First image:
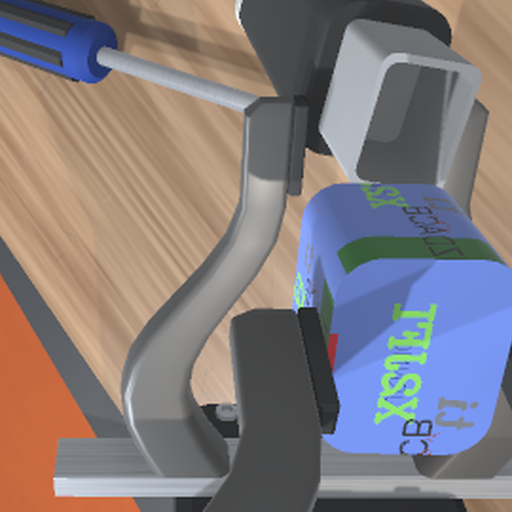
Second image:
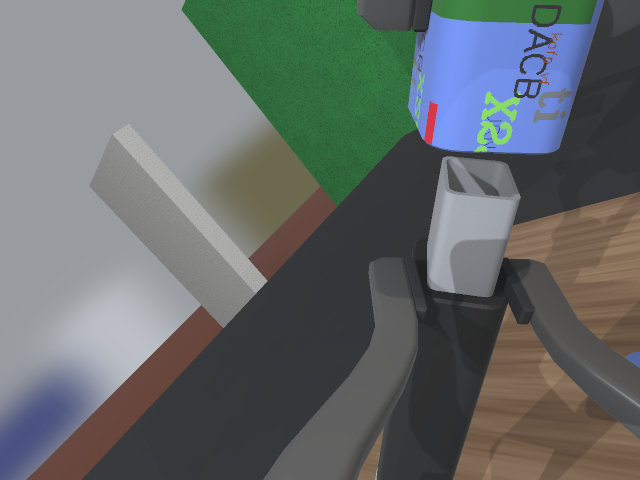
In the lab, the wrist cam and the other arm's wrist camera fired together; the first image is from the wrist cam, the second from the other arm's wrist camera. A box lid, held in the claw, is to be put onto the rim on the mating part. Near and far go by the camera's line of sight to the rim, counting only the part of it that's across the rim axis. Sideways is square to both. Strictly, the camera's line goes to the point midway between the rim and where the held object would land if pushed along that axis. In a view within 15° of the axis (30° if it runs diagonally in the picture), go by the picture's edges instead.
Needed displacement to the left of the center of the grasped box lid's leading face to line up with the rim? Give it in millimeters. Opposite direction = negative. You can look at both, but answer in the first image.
-7.2
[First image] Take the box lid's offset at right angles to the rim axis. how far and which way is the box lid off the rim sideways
7.2 mm left
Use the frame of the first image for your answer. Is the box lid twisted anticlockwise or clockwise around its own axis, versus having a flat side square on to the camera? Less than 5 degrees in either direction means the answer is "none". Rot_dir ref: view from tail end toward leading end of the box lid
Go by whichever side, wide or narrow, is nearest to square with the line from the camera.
Clockwise
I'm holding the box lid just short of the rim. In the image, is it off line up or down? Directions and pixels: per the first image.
down
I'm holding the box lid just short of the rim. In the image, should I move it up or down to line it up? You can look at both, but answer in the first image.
up
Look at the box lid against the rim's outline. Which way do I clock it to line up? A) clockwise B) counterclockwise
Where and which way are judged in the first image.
A
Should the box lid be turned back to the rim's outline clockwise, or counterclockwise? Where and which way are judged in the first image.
clockwise
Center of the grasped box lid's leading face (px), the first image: [370, 272]
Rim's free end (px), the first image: [413, 128]
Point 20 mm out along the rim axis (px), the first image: [462, 182]
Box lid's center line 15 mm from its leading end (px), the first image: [401, 333]
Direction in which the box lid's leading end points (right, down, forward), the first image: [0.03, -0.46, 0.89]
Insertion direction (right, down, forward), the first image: [0.02, -0.46, 0.89]
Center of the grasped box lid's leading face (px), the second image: [475, 125]
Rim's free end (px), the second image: [478, 176]
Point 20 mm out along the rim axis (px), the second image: [502, 70]
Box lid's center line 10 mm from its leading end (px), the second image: [489, 56]
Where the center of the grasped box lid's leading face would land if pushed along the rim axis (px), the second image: [457, 209]
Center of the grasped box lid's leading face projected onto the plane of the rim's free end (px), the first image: [345, 225]
